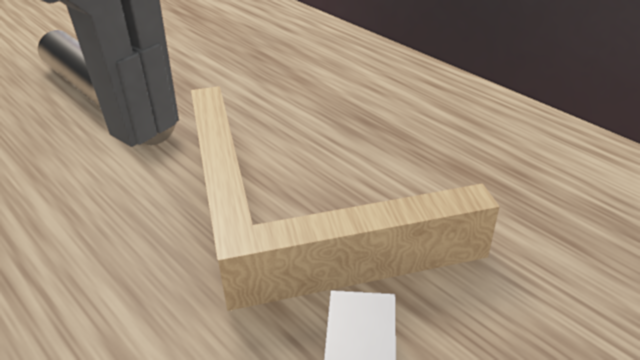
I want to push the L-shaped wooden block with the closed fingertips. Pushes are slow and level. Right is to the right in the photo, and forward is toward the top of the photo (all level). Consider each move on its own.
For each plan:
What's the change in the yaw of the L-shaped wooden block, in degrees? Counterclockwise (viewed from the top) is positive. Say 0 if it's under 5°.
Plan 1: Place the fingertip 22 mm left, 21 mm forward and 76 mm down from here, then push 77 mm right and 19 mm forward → 0
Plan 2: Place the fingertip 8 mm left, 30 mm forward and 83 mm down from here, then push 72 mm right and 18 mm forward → -15
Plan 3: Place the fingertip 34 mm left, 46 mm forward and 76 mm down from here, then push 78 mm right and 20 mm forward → -25
